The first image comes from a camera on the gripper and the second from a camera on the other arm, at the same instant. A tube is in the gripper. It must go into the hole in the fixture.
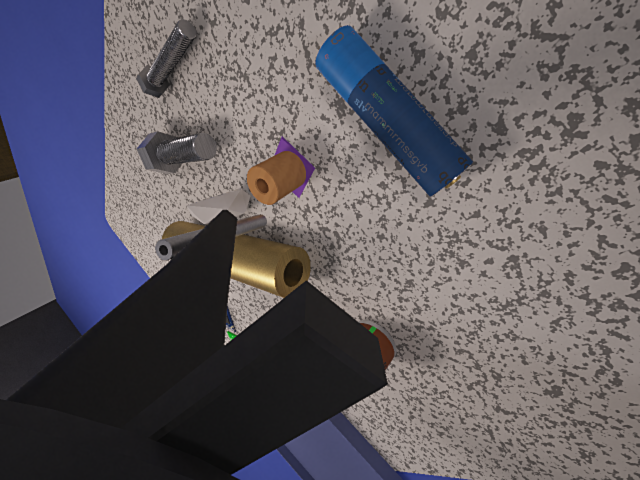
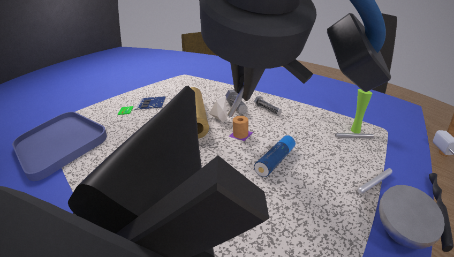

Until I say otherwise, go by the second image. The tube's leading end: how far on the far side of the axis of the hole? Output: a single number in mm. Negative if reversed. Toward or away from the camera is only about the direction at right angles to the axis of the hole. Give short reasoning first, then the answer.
The second image: tip at (230, 115), hole at (240, 119)
The first image: tip at (260, 220), hole at (261, 186)
Let g be the gap along the axis, d the offset away from the second image's camera, and s the offset to the right in the second image
s ≈ -13.0 mm
In the second image it looks 5.4 mm out along the axis: 0.87 g + 0.5 d + 0.01 s = 5.4
In the first image it looks 13.8 mm across the axis (down is positive): -0.55 d - 0.83 s = 13.8
Solving: g = 9.5 mm, d = -5.5 mm
Final answer: -5.5

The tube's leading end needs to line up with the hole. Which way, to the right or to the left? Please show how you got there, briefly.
Tip at (230, 115), hole at (240, 119)
Gap along the axis ≈ 9.4 mm
Pushed straight in, it lands at (230, 121)
Its miss has a component of 10.2 px to the left
Scale that way ≈ 0.78 px/mm
Offset = 10.2 / 0.78 = 13.1 mm
Final answer: right

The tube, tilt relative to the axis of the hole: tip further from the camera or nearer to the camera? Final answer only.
further

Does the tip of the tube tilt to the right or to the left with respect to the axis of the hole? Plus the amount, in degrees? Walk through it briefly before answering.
Tip at (230, 115)
30 mm back along its center line: (239, 98)
If it were straight, that would be at (228, 93)
The difference has a component of 10.2 px to the right
At about 0.86 px/mm, that's 10.2 / 0.86 = 11.9 mm
Its back end leans asin(11.9 / 30) = 23° that way, so its tip points to the left
Final answer: left, 23°
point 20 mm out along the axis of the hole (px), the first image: (231, 203)
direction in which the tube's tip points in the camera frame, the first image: [0.29, -0.19, 0.94]
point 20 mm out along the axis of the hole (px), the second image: (240, 105)
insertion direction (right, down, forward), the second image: [0.05, 0.85, 0.53]
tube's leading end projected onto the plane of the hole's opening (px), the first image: (273, 212)

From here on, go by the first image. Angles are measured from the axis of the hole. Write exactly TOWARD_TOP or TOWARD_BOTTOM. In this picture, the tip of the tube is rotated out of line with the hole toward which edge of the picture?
TOWARD_BOTTOM

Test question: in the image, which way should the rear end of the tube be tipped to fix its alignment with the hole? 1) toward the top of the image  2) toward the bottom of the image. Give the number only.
2
